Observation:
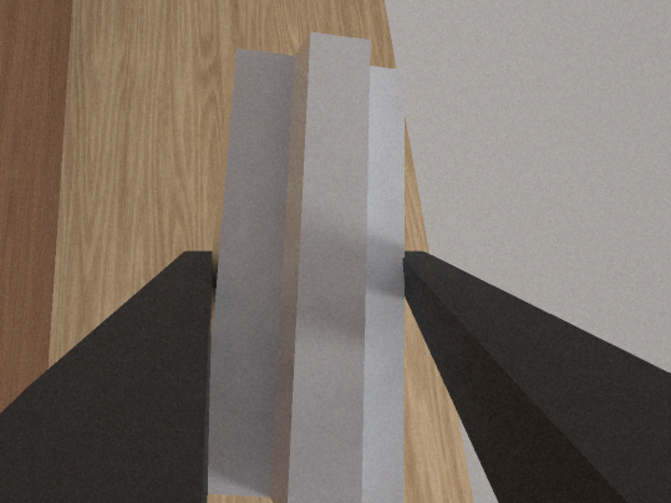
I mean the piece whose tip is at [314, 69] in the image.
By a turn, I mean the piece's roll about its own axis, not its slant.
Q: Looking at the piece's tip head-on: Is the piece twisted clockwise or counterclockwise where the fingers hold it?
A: Counterclockwise
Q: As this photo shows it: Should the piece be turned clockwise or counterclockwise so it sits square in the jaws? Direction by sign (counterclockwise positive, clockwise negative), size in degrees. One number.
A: 7
